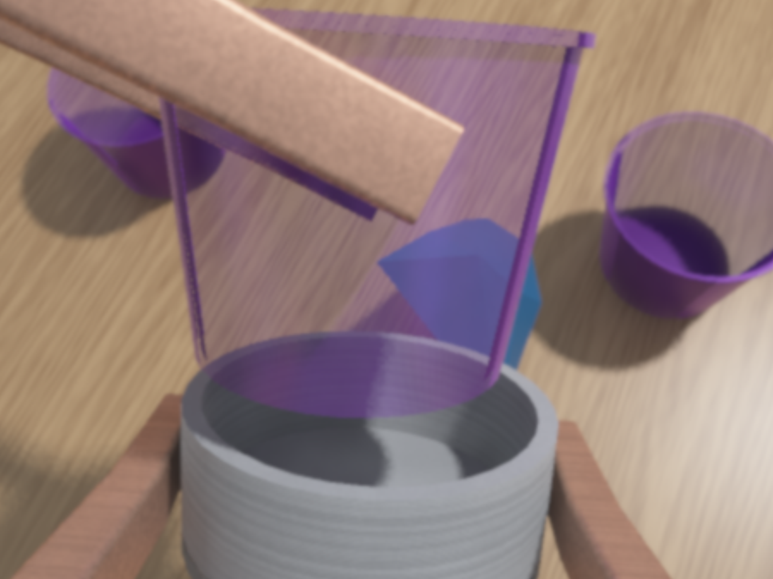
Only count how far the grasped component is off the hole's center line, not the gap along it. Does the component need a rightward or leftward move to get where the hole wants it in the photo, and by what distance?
Rightward, 4 mm
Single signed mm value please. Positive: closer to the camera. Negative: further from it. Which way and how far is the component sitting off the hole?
6
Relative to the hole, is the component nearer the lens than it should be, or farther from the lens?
Nearer
